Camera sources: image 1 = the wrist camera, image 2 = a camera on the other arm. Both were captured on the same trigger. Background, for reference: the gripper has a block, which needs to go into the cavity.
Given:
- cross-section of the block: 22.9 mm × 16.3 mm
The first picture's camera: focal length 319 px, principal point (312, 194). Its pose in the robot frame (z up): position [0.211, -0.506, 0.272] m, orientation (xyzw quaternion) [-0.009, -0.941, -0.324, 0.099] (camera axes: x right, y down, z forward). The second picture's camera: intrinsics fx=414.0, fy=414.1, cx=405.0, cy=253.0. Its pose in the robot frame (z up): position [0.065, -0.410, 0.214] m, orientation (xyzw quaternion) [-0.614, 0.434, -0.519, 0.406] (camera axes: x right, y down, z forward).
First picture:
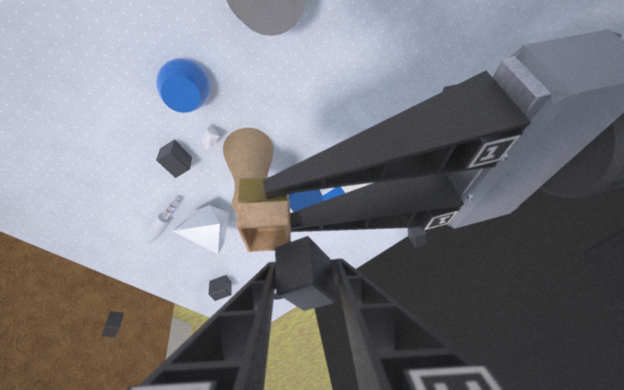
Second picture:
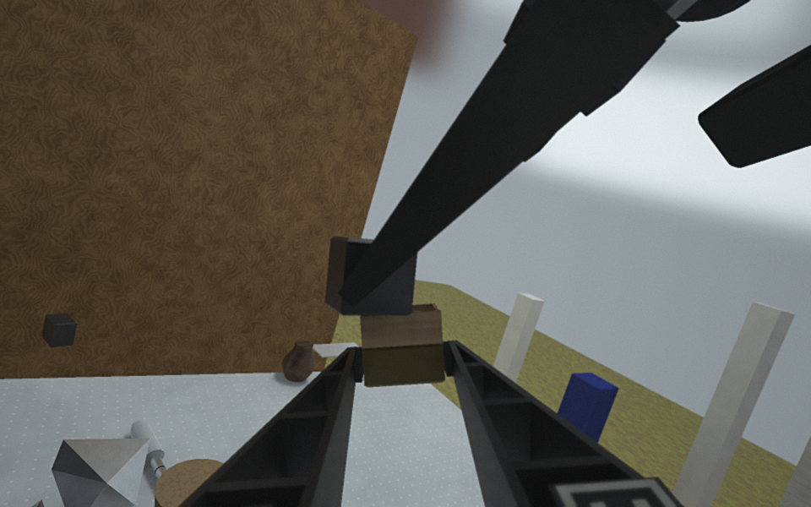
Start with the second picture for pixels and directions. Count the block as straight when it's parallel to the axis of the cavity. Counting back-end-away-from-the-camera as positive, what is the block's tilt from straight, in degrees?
-2.5 degrees
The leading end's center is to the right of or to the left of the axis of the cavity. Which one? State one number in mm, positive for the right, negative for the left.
-10.9
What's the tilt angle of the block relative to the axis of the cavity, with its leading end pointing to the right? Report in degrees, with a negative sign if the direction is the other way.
-8.8
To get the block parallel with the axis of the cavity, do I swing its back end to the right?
no
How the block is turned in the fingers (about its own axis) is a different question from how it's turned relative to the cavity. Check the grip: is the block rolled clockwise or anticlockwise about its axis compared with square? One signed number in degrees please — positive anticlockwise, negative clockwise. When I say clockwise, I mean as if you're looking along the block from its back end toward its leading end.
25.8
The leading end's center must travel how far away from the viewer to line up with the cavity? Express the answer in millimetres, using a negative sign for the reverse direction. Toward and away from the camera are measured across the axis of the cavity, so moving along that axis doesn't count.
15.2
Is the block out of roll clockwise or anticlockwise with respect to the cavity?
anticlockwise
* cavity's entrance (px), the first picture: (266, 239)
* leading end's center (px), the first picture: (303, 251)
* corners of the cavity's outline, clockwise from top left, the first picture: (240, 228), (284, 226), (287, 249), (250, 251)
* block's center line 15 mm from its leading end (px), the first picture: (306, 282)
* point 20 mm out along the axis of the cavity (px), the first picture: (265, 286)
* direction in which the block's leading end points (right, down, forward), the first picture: [-0.10, -0.76, 0.64]
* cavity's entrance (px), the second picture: (400, 308)
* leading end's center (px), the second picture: (367, 310)
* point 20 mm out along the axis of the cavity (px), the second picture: (396, 252)
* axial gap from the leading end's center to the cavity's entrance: 2.1 mm
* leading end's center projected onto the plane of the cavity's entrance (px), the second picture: (367, 317)
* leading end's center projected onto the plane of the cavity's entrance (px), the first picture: (303, 246)
